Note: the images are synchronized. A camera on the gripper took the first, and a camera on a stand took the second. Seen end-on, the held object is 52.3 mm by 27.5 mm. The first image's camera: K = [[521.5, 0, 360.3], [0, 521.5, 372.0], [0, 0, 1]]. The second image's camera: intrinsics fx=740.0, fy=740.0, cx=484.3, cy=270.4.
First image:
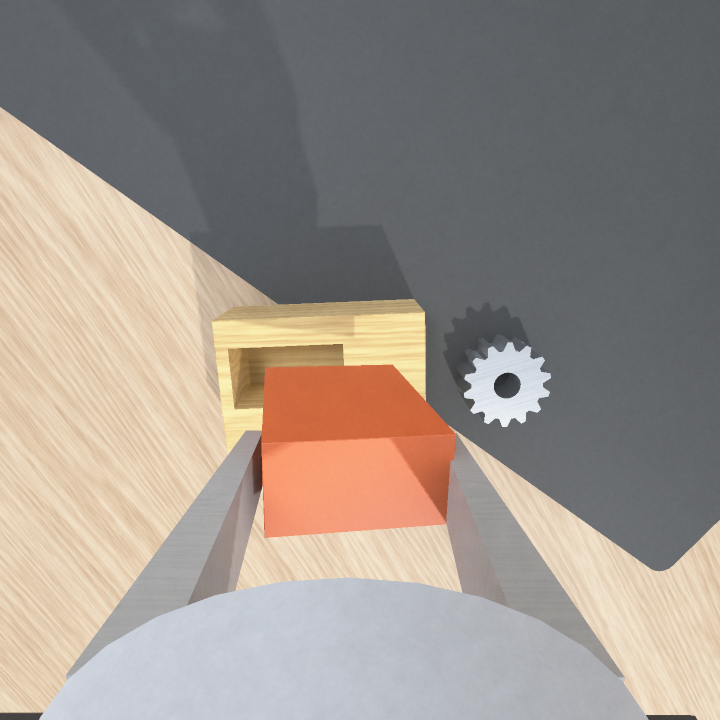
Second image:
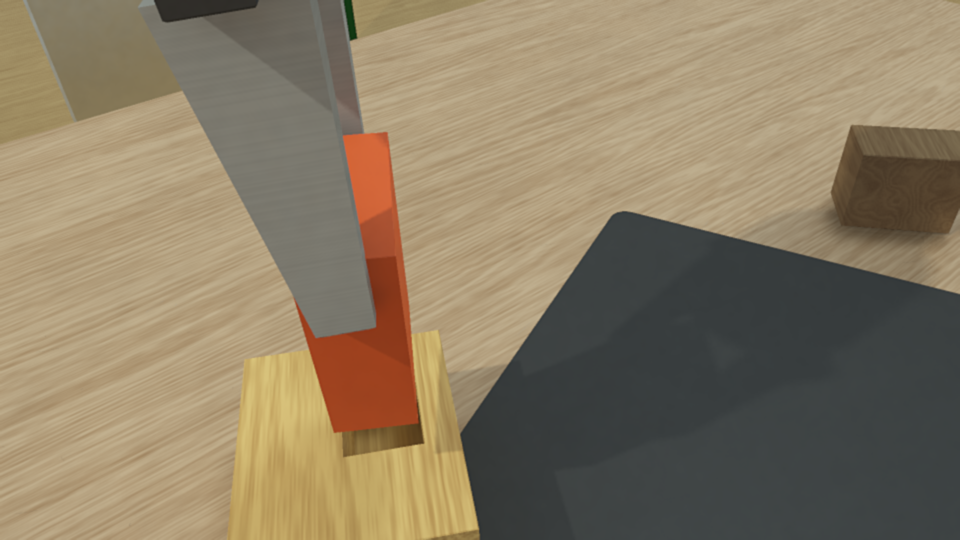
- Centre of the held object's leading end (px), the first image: (330, 397)
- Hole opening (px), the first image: (287, 377)
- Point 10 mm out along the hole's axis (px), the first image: (285, 382)
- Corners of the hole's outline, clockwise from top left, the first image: (227, 348), (343, 343), (346, 404), (234, 409)
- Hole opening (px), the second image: (379, 396)
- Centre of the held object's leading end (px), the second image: (374, 363)
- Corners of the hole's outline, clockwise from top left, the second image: (338, 354), (409, 343), (425, 443), (343, 457)
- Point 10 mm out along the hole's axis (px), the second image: (375, 379)
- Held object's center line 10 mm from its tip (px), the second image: (370, 346)
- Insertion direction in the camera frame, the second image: [0.03, 0.78, 0.62]
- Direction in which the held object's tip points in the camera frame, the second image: [0.01, 0.68, 0.73]
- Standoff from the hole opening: 41.1 mm
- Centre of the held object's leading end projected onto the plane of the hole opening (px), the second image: (387, 438)
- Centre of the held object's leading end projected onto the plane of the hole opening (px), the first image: (333, 371)
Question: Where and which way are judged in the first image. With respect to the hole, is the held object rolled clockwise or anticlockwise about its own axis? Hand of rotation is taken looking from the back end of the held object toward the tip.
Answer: Clockwise
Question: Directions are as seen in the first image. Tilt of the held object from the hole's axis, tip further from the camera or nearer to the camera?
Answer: Further
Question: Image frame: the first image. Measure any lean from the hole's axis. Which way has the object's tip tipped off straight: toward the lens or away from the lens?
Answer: Away from the lens, by 3°.
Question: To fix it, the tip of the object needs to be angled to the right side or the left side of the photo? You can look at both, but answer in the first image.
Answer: It needs to be angled to the right side.
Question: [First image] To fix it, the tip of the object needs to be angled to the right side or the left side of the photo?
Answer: It needs to be angled to the right side.
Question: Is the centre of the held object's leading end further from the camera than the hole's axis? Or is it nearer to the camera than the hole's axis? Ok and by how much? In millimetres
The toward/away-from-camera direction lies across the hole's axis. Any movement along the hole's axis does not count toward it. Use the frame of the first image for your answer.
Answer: 9.2 mm nearer
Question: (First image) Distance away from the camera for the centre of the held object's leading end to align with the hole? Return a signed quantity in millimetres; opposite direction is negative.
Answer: 9.2
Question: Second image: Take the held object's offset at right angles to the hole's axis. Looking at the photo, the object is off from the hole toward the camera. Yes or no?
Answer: Yes
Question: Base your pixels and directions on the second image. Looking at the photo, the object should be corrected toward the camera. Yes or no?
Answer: No
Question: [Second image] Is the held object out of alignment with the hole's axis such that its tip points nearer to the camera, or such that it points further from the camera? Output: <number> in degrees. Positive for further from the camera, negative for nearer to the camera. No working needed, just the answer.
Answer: 9
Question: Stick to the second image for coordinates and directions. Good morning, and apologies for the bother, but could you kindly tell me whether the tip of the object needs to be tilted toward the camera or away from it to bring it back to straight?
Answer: Toward
